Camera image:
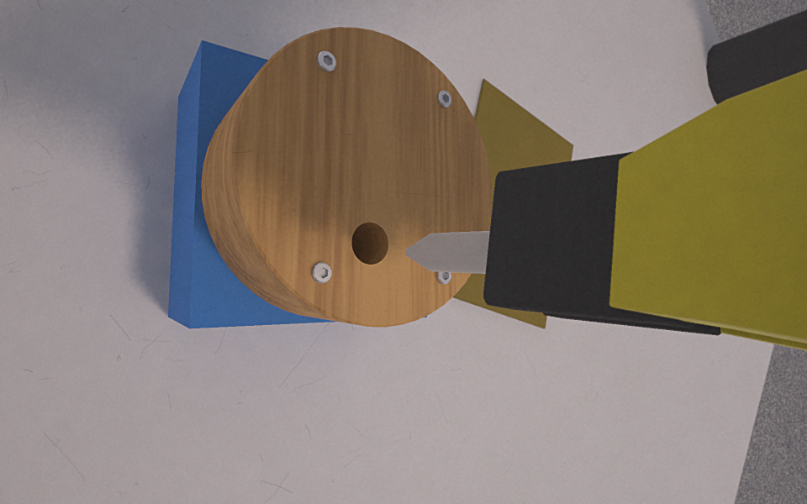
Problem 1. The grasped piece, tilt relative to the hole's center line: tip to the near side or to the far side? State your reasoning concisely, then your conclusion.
If it were straight, the grasped piece would be seen about 35° from end-on
It's seen about 46° from end-on
Its rear end leans 46 - 35 = 11° to the far side, so its tip points to the near side
Answer: near side
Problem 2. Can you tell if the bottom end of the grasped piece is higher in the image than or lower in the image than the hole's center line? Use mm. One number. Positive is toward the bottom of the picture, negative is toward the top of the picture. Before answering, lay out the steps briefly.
Tip at (408, 252), hole at (370, 243)
Gap along the axis ≈ 17.4 mm
Pushed straight in, it lands at (369, 255)
Its miss has a component of 12.3 px toward the bottom of the picture
Scale that way ≈ 3.91 px/mm
Offset = 12.3 / 3.91 = 3.1 mm
Answer: +3.1
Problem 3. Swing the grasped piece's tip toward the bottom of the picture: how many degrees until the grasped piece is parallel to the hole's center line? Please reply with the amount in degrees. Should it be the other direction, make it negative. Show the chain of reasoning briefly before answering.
Tip at (408, 252)
10 mm back along its center line: (443, 252)
If it were straight, that would be at (436, 249)
The difference has a component of 3.5 px toward the bottom of the picture
At about 4.87 px/mm, that's 3.5 / 4.87 = 0.7 mm
Its rear end leans asin(0.7 / 10) = 4° that way, so its tip points toward the top of the picture
Answer: +4
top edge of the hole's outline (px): (368, 222)
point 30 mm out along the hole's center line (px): (446, 232)
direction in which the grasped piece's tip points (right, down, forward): [-0.72, 0.00, 0.70]
